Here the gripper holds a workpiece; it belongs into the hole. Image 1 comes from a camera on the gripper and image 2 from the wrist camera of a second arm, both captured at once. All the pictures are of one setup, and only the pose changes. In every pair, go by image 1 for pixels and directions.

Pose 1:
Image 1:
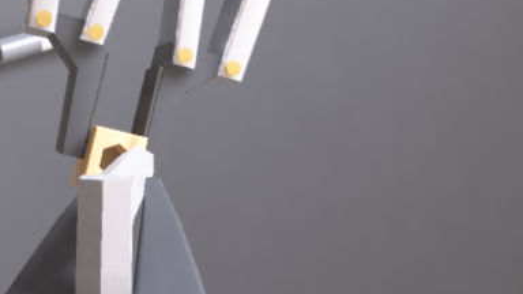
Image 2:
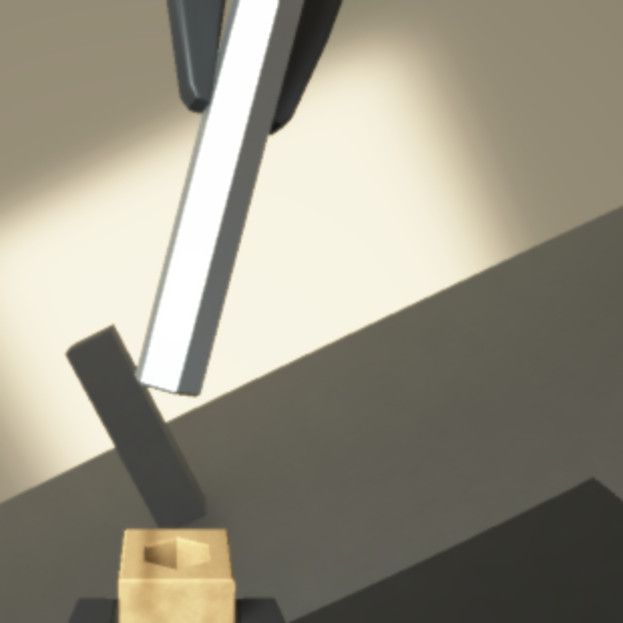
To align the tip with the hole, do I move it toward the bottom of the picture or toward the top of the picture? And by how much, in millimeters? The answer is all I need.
Up, 1 mm

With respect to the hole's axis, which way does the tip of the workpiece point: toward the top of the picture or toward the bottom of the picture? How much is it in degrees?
Up, 5 degrees

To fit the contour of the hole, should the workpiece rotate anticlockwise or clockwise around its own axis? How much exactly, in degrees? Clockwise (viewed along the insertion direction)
Clockwise, 12 degrees

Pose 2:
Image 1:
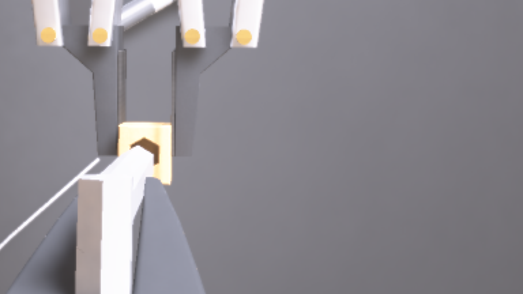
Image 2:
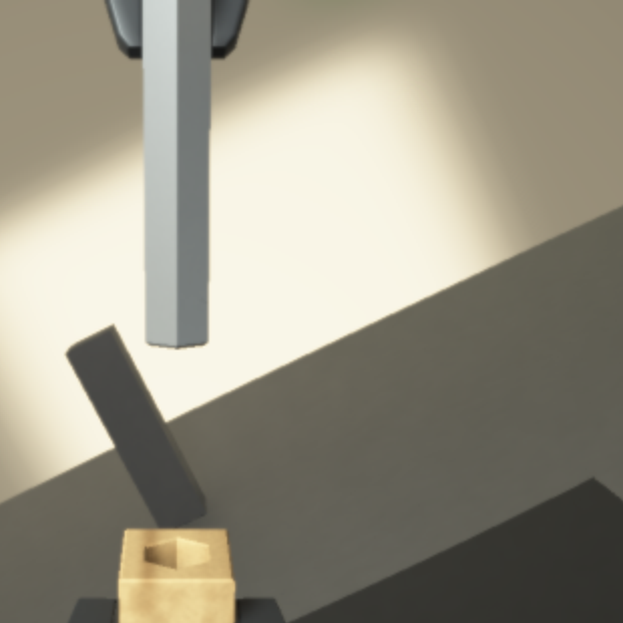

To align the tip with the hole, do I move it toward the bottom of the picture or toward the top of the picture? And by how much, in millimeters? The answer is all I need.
0 mm

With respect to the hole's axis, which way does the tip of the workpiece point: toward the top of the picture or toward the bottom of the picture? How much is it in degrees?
0 degrees

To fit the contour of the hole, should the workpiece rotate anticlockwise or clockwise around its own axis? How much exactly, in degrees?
0 degrees
